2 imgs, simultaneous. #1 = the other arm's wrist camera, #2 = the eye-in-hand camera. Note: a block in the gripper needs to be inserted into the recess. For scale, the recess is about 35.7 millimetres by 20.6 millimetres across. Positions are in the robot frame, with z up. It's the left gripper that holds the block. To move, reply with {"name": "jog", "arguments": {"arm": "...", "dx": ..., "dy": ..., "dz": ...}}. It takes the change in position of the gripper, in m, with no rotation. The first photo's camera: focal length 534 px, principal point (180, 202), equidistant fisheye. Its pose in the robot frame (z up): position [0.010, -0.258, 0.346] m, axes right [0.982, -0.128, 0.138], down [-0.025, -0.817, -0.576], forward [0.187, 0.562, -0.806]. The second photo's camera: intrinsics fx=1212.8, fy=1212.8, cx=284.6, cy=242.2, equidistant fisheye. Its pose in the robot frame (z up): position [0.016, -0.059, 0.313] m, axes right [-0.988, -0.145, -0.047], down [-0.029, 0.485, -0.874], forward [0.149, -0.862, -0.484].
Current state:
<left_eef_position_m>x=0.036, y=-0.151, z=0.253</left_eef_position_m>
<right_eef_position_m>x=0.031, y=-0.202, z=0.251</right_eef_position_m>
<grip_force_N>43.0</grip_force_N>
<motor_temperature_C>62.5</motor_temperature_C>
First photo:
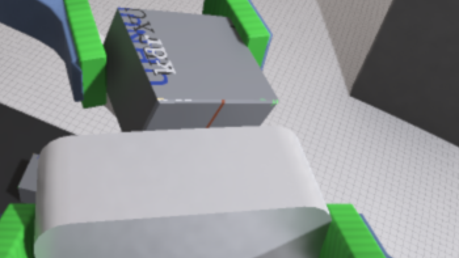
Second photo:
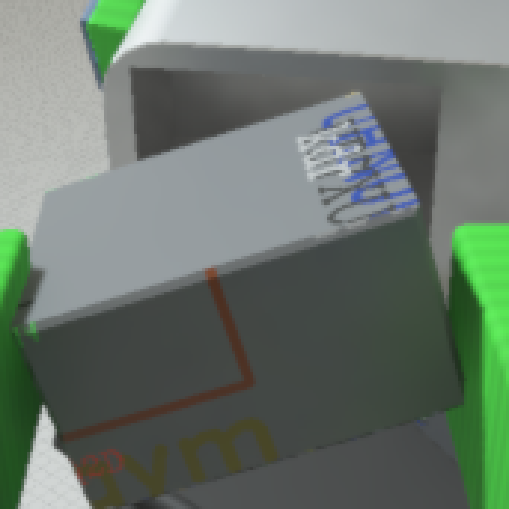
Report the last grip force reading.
43.0 N

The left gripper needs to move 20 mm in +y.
{"name": "jog", "arguments": {"arm": "left", "dx": 0.000, "dy": 0.020, "dz": 0.000}}

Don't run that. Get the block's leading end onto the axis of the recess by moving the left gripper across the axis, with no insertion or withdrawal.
{"name": "jog", "arguments": {"arm": "left", "dx": -0.004, "dy": 0.000, "dz": -0.001}}
